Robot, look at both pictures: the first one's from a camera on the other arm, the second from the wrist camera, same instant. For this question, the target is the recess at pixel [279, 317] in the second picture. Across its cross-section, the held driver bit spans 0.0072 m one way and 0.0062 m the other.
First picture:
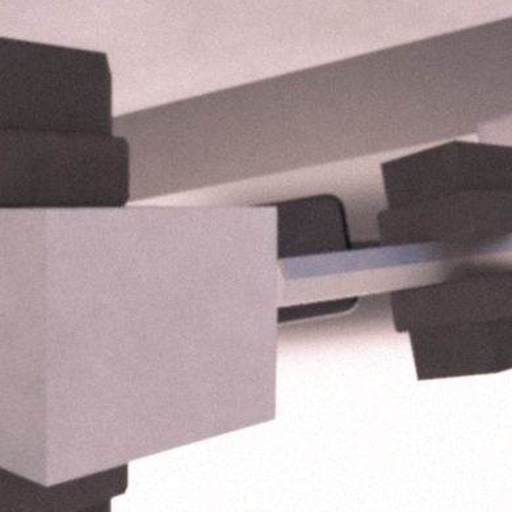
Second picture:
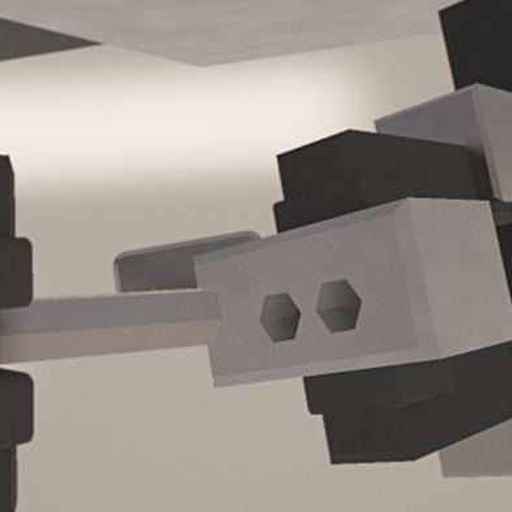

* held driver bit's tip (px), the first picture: (275, 283)
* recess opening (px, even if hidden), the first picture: (181, 312)
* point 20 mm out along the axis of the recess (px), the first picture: (305, 295)
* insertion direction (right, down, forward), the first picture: [-0.64, 0.00, -0.77]
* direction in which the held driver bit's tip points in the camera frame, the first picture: [-0.85, 0.06, -0.53]
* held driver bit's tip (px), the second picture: (210, 315)
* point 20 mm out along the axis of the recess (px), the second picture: (178, 331)
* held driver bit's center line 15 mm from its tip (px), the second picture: (87, 324)
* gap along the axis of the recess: 0.0212 m
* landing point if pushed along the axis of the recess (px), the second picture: (317, 302)
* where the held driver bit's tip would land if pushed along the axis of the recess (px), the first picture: (144, 298)

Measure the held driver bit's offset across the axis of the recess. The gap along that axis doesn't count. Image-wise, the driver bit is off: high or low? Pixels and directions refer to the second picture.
High

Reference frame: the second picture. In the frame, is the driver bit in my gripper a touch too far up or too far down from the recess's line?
up

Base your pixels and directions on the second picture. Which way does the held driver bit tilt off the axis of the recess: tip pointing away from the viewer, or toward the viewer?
toward

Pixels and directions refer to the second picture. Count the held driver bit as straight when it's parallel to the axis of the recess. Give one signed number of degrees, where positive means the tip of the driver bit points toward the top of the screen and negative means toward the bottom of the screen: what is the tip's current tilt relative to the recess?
-3

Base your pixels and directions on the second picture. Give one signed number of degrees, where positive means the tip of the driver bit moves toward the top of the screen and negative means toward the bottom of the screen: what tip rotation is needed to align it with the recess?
3

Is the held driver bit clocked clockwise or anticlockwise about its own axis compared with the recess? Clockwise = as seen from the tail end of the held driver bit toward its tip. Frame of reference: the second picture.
clockwise

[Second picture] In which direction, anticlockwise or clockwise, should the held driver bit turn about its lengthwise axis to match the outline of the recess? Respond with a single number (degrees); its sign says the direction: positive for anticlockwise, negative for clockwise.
+12

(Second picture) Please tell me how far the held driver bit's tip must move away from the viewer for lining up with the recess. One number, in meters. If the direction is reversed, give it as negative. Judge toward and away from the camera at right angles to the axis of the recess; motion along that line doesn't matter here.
+0.0069

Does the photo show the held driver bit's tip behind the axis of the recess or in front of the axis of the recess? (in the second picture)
in front

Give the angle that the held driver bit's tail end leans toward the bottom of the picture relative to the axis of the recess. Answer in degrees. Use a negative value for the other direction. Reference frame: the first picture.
-1
